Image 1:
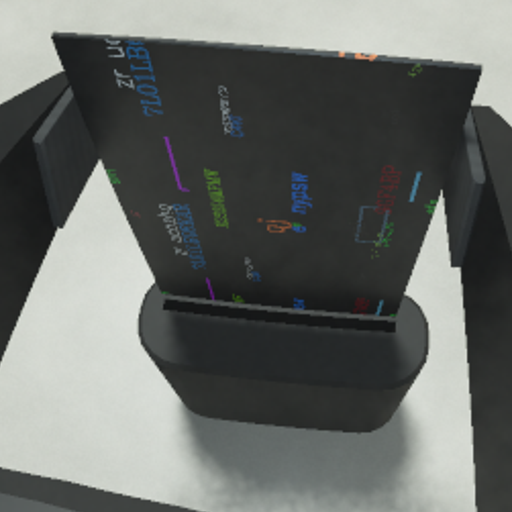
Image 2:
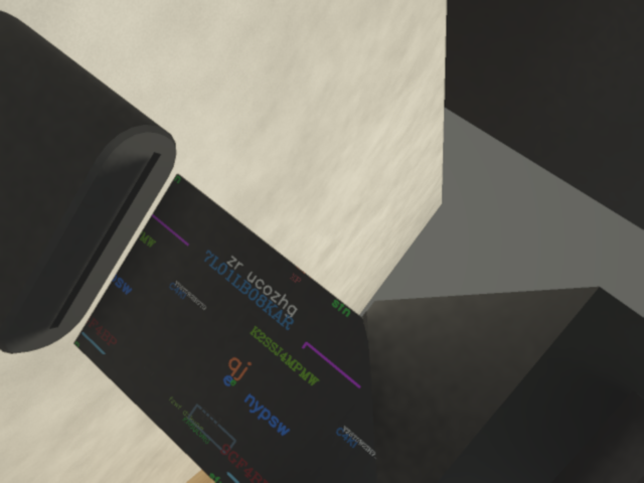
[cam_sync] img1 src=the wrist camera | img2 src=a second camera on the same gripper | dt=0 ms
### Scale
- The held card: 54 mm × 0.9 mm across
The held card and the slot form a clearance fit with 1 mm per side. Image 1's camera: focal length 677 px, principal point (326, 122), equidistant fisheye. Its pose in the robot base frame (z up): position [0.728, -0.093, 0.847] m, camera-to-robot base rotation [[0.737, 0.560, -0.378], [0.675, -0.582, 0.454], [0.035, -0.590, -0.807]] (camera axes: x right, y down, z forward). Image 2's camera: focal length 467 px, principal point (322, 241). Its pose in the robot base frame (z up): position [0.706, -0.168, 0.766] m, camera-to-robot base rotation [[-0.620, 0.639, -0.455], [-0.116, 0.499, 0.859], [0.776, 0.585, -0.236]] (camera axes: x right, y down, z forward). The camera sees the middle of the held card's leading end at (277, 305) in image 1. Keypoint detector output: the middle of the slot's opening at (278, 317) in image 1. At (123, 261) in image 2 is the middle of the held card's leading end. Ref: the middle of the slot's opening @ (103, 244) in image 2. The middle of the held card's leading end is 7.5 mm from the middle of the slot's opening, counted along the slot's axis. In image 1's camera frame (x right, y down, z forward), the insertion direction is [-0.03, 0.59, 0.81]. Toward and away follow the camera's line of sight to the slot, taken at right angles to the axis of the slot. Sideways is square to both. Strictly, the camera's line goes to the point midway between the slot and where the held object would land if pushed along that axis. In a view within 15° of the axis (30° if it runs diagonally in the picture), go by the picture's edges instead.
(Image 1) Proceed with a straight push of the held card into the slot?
Yes. It's lined up and straight, so push it straight in.
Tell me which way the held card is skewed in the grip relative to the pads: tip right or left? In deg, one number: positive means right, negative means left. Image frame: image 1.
0
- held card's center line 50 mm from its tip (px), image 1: (268, 197)
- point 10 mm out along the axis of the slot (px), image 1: (277, 302)
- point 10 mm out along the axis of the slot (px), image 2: (129, 267)
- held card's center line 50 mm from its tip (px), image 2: (270, 390)
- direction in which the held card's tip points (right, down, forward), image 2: [-0.78, -0.59, 0.24]
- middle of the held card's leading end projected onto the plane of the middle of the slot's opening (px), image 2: (104, 243)
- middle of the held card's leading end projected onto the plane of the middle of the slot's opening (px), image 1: (278, 316)
